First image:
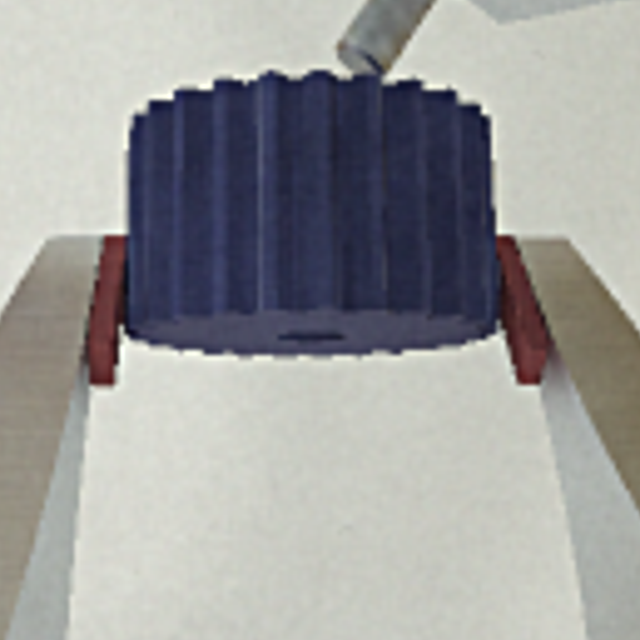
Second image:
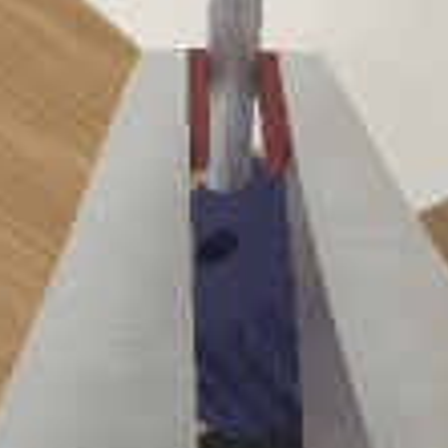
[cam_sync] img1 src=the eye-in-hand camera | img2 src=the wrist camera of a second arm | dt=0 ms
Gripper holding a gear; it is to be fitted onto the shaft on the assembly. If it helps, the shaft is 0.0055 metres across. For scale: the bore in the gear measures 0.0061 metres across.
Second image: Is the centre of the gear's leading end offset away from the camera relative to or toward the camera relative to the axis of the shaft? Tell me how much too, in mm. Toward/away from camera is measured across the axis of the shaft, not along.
toward, 2.3 mm

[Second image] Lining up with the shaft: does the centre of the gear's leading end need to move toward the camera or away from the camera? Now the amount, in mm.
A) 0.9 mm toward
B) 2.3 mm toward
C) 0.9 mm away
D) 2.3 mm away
D

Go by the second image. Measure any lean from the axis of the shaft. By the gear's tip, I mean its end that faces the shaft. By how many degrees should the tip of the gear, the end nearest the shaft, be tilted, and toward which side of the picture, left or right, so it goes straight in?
33° to the right

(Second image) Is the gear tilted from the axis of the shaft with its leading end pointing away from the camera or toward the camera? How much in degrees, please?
away, 4°

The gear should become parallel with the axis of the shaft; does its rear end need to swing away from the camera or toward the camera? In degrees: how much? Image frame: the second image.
away, 4°
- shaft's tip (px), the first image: (357, 65)
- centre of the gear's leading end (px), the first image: (309, 132)
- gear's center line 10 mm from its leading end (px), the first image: (311, 244)
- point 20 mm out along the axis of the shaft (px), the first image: (240, 242)
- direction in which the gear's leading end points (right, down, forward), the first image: [0.00, -0.98, 0.19]
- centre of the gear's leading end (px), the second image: (216, 246)
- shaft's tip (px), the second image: (224, 179)
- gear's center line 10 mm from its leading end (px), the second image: (256, 299)
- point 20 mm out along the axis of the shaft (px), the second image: (216, 294)
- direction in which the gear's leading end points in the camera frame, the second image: [-0.52, -0.76, -0.38]
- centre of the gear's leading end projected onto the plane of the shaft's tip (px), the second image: (220, 192)
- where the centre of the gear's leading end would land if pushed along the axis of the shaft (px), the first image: (360, 55)
